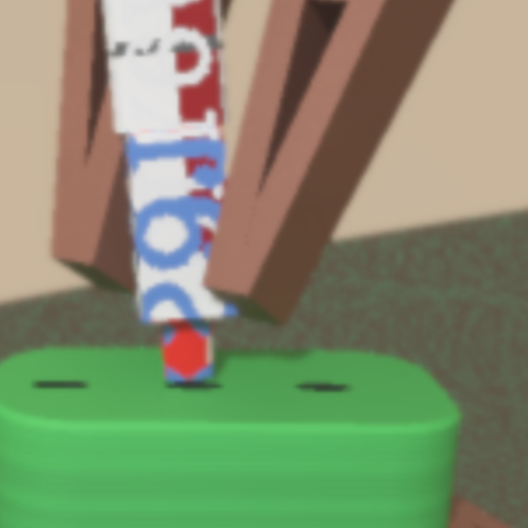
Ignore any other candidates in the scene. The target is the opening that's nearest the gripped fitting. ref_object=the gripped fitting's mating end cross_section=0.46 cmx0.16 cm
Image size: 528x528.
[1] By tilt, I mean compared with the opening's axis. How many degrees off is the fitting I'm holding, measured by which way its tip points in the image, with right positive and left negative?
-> 6°
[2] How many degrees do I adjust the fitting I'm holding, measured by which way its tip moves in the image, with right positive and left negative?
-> -6°
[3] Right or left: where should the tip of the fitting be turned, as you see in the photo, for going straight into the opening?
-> left
